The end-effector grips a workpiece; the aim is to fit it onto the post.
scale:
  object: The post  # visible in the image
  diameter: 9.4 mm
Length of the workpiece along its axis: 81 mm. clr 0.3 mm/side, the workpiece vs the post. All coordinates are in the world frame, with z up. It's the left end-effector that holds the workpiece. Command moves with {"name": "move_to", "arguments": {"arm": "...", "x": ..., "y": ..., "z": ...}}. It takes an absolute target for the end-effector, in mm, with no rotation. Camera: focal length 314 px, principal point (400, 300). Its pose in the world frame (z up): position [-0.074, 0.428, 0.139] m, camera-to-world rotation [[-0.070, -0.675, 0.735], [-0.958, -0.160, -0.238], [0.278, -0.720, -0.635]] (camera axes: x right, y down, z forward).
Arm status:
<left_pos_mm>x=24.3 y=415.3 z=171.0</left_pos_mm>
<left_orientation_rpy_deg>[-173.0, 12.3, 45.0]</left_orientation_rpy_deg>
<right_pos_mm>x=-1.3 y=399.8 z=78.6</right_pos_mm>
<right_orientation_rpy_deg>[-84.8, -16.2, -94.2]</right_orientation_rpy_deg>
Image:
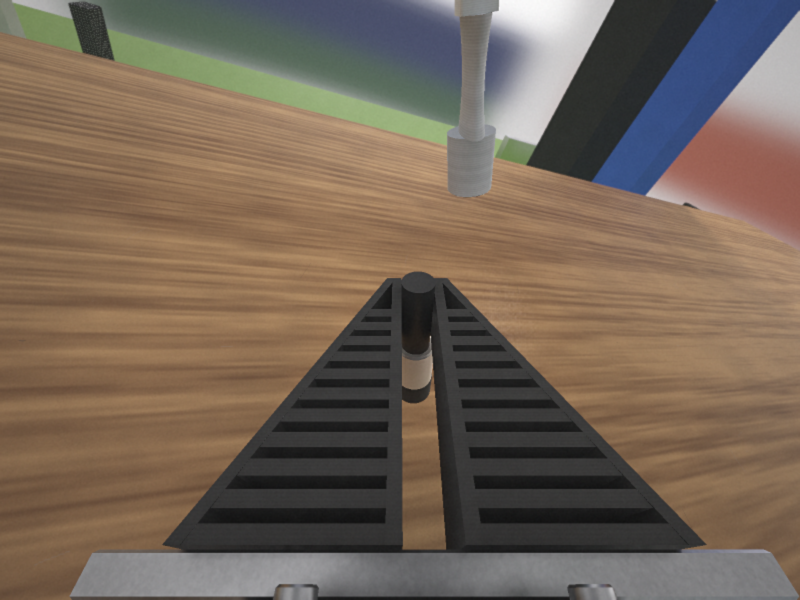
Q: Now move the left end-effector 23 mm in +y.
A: {"name": "move_to", "arguments": {"arm": "left", "x": 24.3, "y": 438.3, "z": 171.0}}
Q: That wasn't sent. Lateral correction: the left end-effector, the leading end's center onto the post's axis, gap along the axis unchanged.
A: {"name": "move_to", "arguments": {"arm": "left", "x": -9.1, "y": 434.6, "z": 165.3}}
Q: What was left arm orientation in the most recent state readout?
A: [-173.0, 12.3, 45.0]
